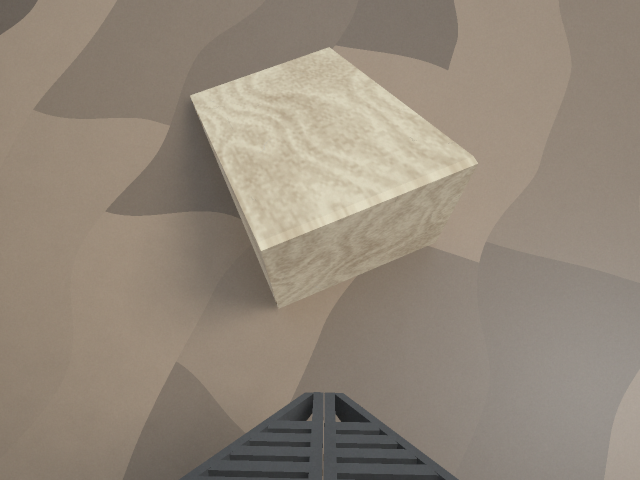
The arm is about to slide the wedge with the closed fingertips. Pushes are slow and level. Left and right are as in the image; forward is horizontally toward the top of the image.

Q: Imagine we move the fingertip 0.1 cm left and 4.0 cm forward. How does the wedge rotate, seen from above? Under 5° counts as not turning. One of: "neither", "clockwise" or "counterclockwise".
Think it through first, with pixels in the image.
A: The push goes from (324, 401) to (320, 213).
In the image, it goes mostly up.
The center of mass is at (320, 171). Projected to the push's height, it's at (320, 127).
The push's line passes through the center of mass.
Pushing up, through the center of mass, slides it with almost no turn.
Answer: neither
